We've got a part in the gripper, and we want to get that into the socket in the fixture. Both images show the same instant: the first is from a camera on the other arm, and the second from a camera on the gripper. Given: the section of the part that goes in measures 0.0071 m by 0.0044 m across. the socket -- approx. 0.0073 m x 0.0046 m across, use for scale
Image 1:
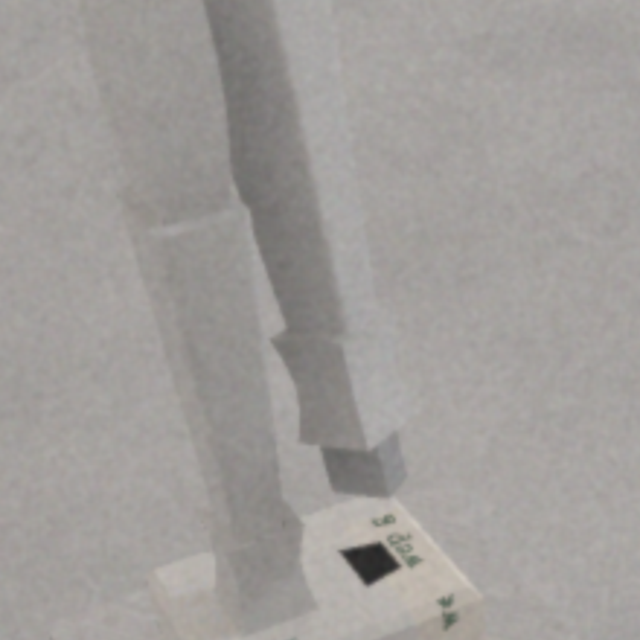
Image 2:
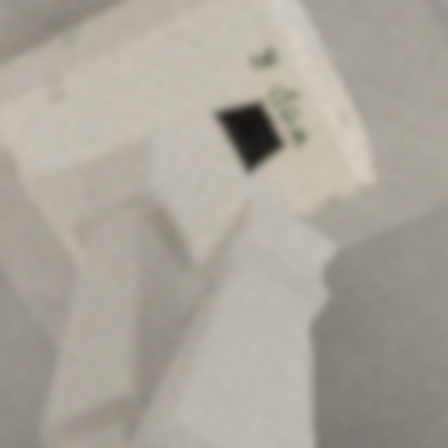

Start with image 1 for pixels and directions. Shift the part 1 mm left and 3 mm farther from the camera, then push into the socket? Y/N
No. Swing the part's rear end 6 degrees right and 10 degrees closer to the camera, pivoting on its tip. Roll it 30 degrees clockwise, as seen from its rear end. Then make that move, and guide it straight in.
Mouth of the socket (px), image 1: (371, 561)
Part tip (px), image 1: (374, 486)
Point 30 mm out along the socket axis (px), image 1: (334, 297)
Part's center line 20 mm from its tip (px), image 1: (323, 285)
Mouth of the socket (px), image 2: (252, 133)
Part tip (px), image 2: (274, 230)
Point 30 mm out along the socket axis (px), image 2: (262, 314)
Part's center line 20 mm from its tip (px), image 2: (251, 324)
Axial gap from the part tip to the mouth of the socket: 12 mm
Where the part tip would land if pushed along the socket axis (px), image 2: (269, 166)
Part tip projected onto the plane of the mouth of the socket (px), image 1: (386, 580)
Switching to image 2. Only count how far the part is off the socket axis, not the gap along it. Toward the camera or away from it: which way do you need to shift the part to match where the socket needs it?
Toward
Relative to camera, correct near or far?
Near
